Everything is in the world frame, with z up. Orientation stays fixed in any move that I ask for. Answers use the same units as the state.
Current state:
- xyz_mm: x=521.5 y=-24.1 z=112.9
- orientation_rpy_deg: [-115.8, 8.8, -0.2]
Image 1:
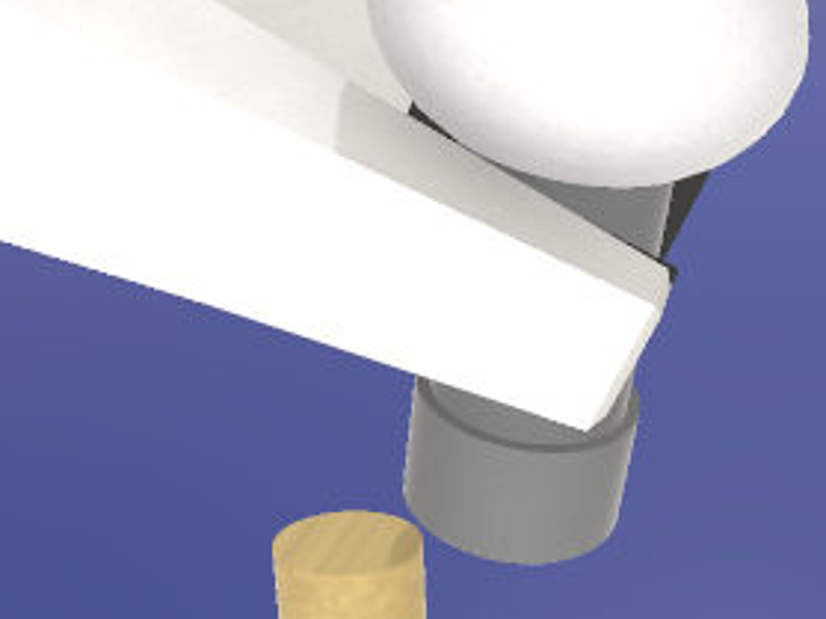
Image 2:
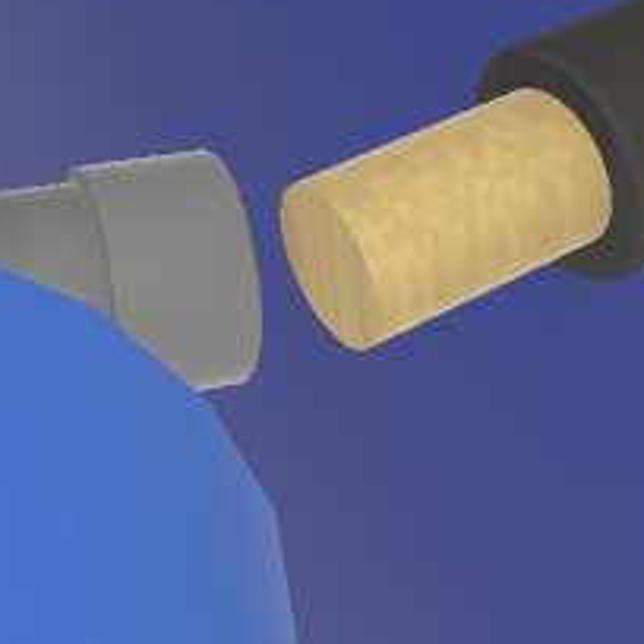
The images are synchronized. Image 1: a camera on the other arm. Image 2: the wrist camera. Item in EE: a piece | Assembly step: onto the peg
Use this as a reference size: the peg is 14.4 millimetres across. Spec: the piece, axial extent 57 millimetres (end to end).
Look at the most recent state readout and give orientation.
[-115.8, 8.8, -0.2]
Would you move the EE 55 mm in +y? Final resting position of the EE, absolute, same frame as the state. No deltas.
x=521.5 y=30.9 z=112.9
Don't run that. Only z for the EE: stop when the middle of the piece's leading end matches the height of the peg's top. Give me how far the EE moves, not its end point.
x=0.0 y=0.0 z=-2.6
